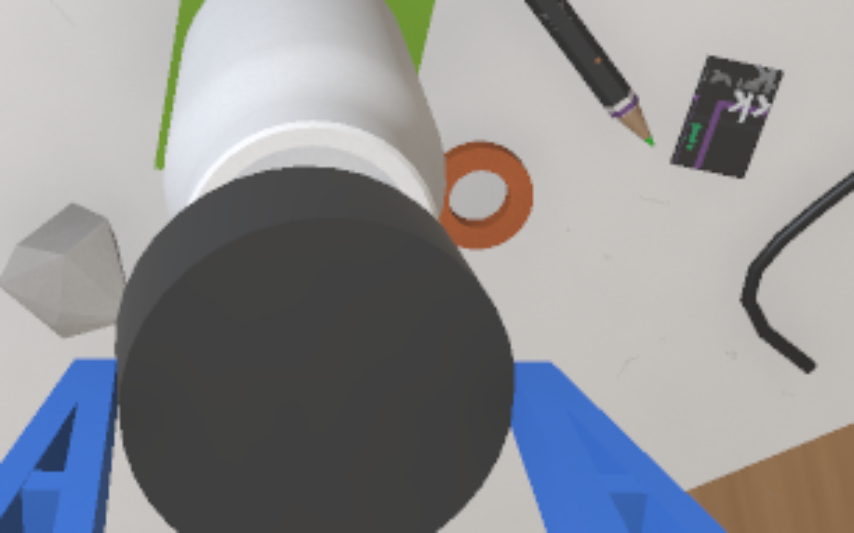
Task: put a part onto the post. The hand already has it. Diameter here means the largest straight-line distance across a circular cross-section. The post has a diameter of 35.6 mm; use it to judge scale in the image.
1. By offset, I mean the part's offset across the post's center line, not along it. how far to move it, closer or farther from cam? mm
farther, 5 mm
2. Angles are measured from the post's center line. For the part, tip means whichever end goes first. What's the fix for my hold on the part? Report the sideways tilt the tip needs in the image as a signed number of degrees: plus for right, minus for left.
6°
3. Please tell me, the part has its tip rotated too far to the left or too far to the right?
Too far to the left.
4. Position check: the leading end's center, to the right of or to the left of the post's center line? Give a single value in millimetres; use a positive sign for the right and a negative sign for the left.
-3
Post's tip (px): (310, 248)
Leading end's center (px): (297, 340)
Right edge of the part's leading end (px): (476, 318)
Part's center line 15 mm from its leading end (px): (316, 399)
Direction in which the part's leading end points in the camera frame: [-0.07, -0.43, 0.90]
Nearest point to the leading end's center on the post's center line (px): (322, 375)
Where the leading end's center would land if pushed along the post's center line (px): (289, 219)
